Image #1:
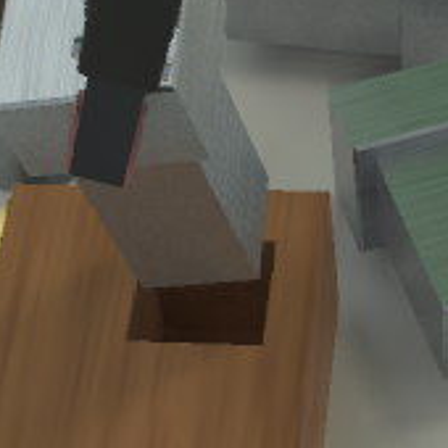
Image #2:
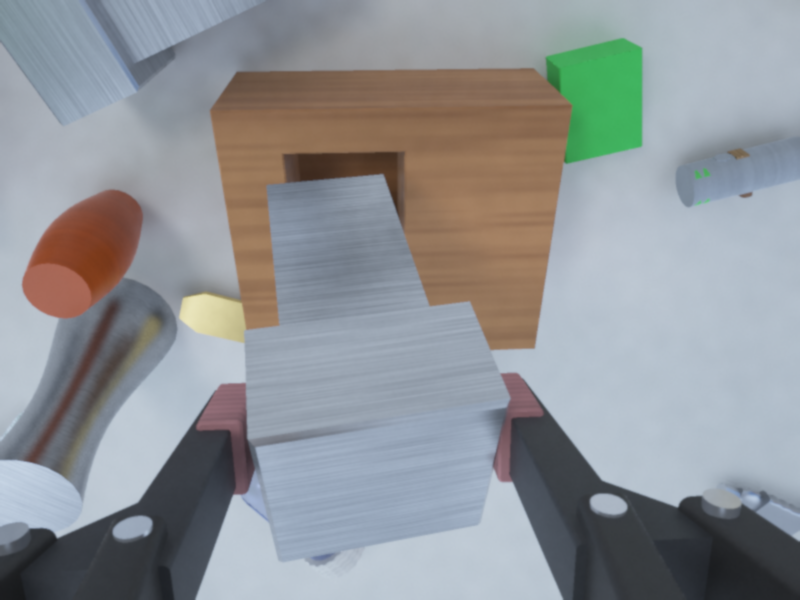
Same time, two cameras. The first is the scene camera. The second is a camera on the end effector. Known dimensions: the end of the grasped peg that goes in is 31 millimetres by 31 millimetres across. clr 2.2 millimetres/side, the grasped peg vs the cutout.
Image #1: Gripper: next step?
Tilt the grasped peg's tail end 12 degrees right and 6 degrees to the far side, pivoting on its tip. Move the grasped peg 3.7 mm left and 4.2 mm to the near side. Then slide it straight in.
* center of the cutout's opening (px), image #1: (202, 289)
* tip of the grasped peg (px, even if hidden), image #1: (207, 235)
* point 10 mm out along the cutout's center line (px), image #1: (197, 264)
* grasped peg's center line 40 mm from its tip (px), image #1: (156, 141)
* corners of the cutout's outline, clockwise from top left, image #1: (145, 237), (275, 241), (261, 344), (126, 339)
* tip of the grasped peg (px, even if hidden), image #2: (328, 224)
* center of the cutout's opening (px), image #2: (347, 209)
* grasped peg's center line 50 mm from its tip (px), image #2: (355, 354)
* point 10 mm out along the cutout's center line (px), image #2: (346, 223)
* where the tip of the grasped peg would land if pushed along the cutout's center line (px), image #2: (330, 201)
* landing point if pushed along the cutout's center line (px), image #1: (214, 275)

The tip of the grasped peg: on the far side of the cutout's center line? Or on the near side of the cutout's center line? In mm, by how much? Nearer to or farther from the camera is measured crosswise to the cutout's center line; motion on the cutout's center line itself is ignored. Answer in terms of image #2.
near side, 2.0 mm
